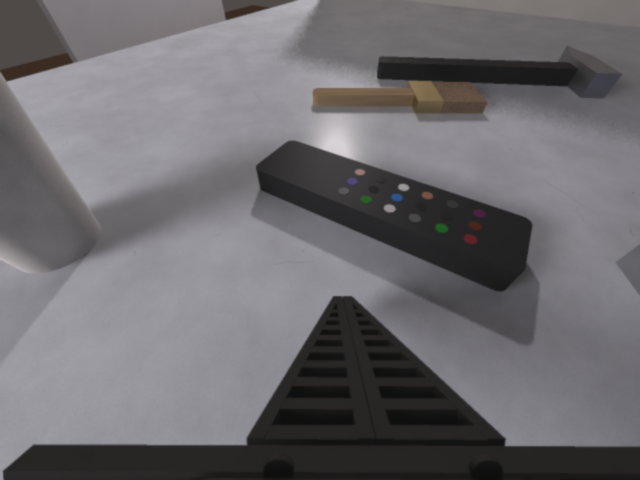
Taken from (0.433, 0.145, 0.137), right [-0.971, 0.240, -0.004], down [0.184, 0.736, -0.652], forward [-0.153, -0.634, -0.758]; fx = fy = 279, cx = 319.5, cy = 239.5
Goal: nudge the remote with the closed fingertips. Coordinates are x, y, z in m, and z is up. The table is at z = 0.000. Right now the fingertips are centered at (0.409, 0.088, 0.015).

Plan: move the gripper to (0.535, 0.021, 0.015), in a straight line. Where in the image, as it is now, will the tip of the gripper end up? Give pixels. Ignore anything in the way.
(90, 252)

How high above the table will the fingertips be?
0.015 m

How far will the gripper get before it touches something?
All the way
